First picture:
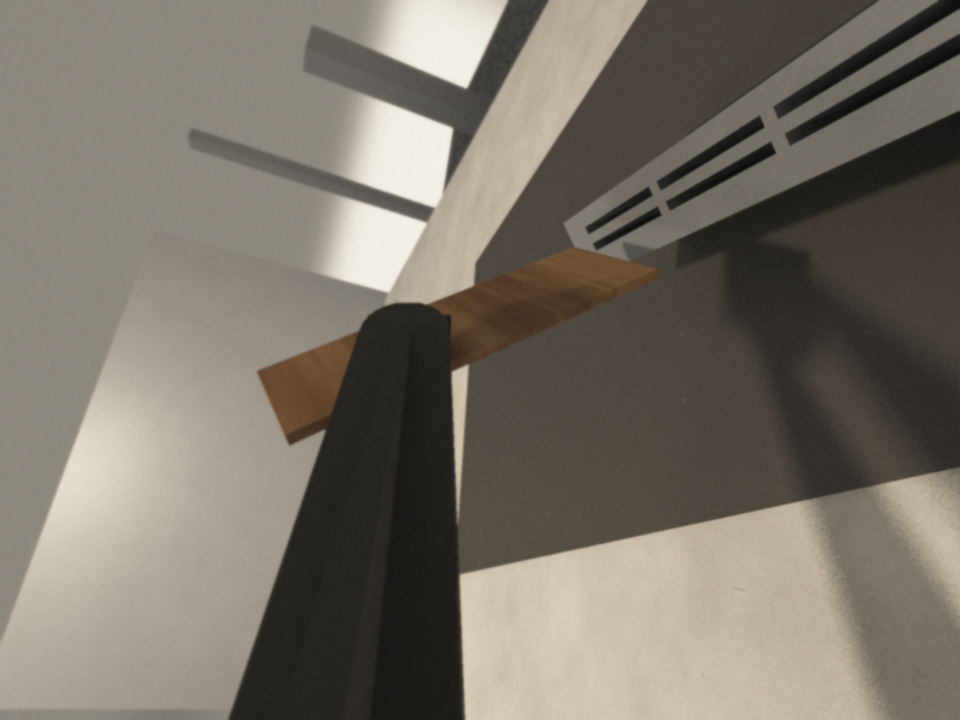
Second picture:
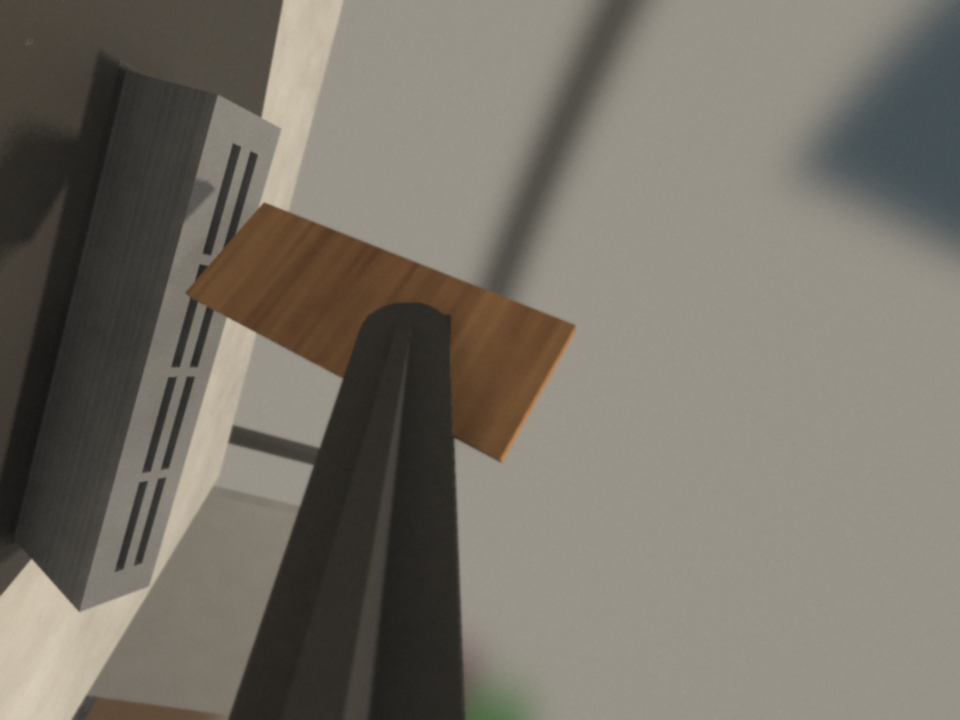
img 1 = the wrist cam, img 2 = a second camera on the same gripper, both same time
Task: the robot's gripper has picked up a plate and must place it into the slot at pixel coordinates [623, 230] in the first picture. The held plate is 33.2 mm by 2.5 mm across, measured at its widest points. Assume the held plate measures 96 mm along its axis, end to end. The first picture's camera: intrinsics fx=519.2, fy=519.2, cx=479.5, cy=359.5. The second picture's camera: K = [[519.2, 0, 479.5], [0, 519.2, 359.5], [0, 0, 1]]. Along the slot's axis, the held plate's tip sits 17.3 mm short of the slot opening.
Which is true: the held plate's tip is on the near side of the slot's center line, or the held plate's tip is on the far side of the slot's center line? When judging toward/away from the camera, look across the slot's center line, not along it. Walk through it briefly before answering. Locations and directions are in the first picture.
The first picture: tip at (612, 260), slot at (623, 230)
The second picture: tip at (228, 248), slot at (221, 200)
Let g be the gap along the axis, d the offset away from the first picture's camera, and s the offset downward in the first picture
s ≈ 6.6 mm
In the first picture it looks 5.8 mm out along the axis: 0.76 g + 0.65 d - 0.02 s = 5.8
In the second picture it looks 11.5 mm across the axis (down is positive): -1.0 d + 0.03 s = 11.5
Solving: g = 17.5 mm, d = -11.3 mm
Answer: Near side
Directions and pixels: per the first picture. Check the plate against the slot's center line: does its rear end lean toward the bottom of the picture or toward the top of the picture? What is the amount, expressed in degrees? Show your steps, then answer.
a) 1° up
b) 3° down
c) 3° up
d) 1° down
Tip at (612, 260)
50 mm back along its center line: (459, 325)
If it were straight, that would be at (462, 334)
The difference has a component of 9.9 px toward the top of the picture
At about 4.08 px/mm, that's 9.9 / 4.08 = 2.4 mm
Its rear end leans asin(2.4 / 50) = 3° that way, so its tip points toward the bottom of the picture
Answer: c
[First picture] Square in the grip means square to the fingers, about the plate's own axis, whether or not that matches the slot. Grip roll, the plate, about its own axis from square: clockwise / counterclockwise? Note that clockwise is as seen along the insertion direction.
Counterclockwise
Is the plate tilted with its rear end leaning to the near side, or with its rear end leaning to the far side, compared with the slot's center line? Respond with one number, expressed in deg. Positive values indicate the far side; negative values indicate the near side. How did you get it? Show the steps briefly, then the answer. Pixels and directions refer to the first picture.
Tip at (612, 260)
50 mm back along its center line: (459, 325)
If it were straight, that would be at (462, 334)
The difference has a component of 0.7 px to the near side
At about 1.42 px/mm, that's 0.7 / 1.42 = 0.5 mm
Its rear end leans asin(0.5 / 50) = 1° that way, so its tip points to the far side
Answer: -1
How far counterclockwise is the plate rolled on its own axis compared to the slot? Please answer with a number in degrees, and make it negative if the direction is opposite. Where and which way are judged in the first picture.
-28
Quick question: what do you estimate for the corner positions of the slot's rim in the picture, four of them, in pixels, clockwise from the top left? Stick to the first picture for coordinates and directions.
(592, 243), (657, 206), (662, 215), (596, 251)
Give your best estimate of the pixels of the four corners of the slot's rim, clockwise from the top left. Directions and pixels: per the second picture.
(232, 143), (241, 146), (210, 255), (202, 253)
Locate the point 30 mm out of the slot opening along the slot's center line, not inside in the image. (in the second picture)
(290, 228)
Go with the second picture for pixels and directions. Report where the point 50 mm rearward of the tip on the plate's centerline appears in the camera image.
(367, 312)
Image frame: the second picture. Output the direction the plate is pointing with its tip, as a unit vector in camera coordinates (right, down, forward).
[-0.85, -0.39, 0.37]
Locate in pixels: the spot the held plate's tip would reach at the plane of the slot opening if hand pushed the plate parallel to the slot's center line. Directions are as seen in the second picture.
(190, 231)
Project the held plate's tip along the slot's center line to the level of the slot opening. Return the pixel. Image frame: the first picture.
(656, 239)
